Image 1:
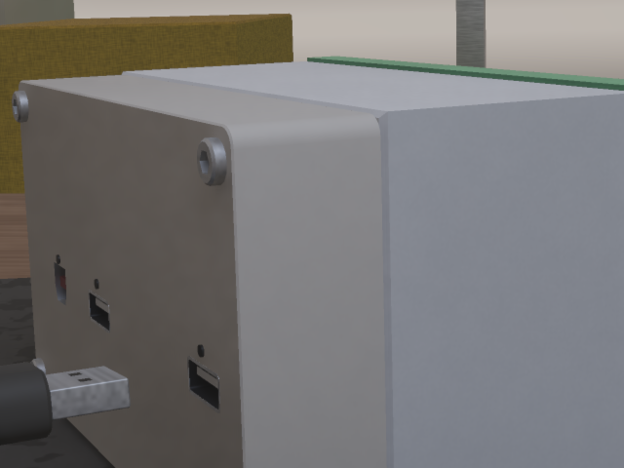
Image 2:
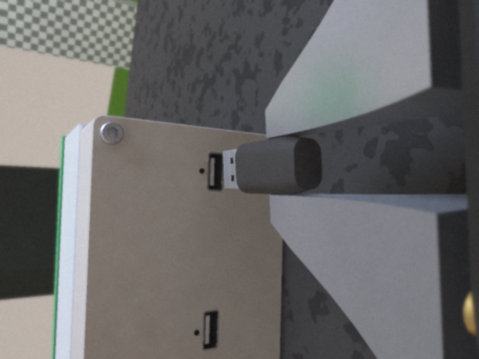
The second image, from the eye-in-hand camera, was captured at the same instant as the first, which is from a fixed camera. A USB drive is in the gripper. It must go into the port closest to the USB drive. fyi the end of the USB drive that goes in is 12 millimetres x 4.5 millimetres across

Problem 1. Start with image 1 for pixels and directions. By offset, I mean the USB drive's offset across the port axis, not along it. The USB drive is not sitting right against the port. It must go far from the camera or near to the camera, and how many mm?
Far from the camera, by 1 mm.
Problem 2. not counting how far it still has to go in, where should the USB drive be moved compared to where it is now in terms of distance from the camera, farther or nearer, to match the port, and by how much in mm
farther, 1 mm
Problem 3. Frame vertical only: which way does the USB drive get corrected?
Toward the bottom
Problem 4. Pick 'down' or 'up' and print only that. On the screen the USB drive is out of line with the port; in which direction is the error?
up
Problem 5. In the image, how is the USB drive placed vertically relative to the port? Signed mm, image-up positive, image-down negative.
+2 mm
